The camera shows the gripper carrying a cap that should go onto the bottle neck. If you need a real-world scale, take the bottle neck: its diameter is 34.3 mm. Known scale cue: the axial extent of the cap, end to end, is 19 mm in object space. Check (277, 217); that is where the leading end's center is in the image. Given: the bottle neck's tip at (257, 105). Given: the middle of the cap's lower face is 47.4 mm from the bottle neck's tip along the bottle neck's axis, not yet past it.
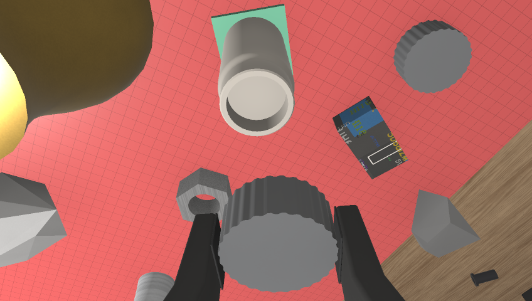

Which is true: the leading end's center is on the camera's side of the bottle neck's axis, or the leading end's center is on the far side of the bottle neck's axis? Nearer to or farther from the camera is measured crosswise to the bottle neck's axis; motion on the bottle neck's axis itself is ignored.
far side
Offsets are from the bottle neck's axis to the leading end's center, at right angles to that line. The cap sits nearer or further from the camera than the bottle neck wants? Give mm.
Further, 24.2 mm.
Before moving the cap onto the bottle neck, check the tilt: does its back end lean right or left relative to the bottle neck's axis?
left
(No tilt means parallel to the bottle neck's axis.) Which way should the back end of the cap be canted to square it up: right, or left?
It should be canted right.
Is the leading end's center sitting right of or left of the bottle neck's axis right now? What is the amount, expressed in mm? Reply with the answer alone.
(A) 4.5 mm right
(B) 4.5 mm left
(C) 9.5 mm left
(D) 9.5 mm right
A
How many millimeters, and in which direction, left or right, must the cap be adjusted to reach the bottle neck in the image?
4.5 mm, left
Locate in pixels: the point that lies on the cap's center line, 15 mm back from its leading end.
(278, 248)
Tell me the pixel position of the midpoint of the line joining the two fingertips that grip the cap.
(277, 232)
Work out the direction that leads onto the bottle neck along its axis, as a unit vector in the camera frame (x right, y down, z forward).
[-0.05, -0.57, 0.82]
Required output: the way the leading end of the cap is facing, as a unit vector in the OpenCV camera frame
[0.00, -0.57, 0.82]
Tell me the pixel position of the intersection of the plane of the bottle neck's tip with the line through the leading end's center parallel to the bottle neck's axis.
(270, 148)
